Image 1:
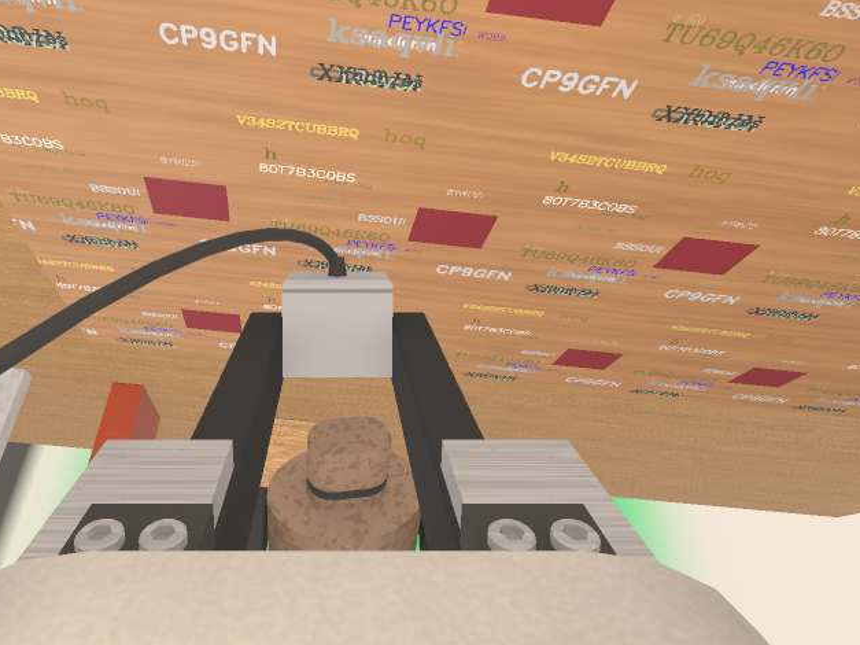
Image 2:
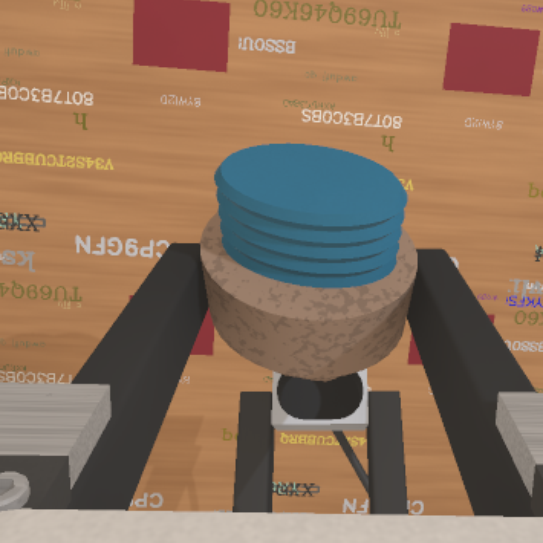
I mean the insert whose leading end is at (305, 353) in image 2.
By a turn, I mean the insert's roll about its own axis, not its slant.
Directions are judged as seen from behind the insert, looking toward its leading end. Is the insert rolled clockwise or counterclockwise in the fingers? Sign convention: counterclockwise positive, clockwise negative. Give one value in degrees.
-10
